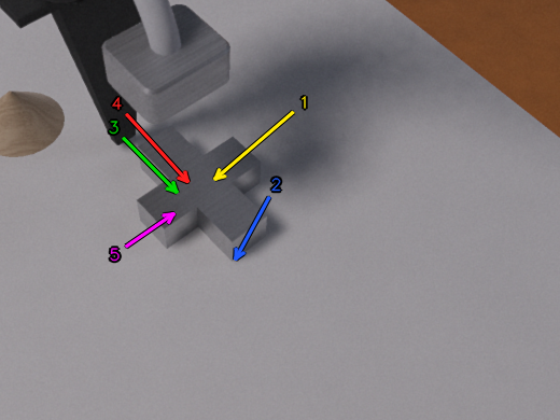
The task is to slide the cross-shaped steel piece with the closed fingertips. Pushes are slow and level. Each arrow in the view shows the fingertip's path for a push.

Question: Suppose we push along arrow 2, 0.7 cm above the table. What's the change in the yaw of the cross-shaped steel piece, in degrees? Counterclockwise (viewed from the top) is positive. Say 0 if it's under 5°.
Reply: -32
